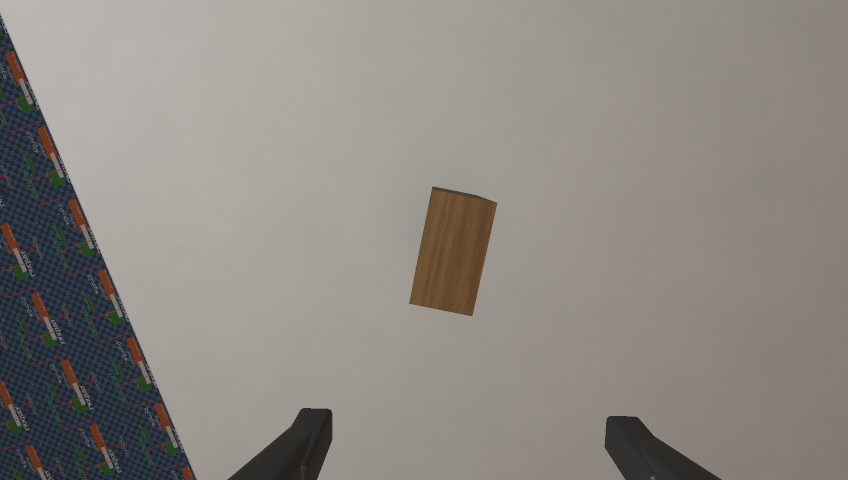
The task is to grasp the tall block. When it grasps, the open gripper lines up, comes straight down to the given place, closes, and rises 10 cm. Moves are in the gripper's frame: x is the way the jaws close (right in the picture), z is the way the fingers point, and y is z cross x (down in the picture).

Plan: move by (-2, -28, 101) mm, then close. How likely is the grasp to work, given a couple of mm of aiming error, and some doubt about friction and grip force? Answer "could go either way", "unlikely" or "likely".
likely
